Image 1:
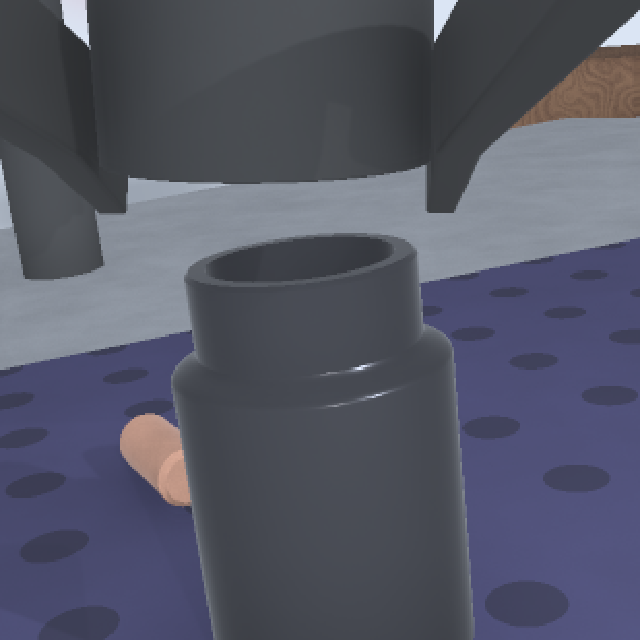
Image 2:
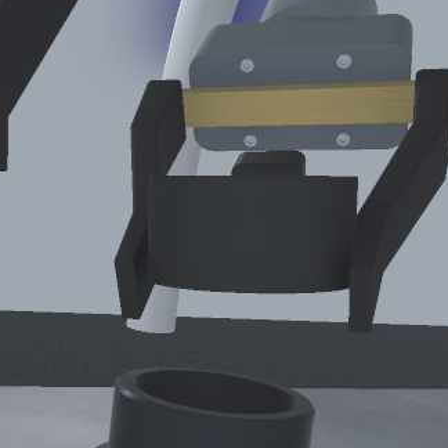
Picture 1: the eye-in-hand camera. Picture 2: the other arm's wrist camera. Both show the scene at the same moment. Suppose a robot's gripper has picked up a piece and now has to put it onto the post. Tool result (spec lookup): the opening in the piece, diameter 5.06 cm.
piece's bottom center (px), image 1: (267, 160)
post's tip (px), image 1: (300, 257)
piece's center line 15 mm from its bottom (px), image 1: (264, 68)
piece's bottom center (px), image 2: (247, 281)
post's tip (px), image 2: (213, 390)
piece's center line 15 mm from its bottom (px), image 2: (249, 227)
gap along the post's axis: 24.0 mm
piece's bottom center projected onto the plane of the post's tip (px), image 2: (237, 366)
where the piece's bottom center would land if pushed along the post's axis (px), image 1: (284, 297)
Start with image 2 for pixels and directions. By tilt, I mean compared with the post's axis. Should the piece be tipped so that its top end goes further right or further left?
right
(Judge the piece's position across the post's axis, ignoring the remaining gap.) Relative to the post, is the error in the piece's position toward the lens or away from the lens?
Away from the lens
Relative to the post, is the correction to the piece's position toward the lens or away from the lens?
Toward the lens
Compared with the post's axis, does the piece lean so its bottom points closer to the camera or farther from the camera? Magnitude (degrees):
1° closer
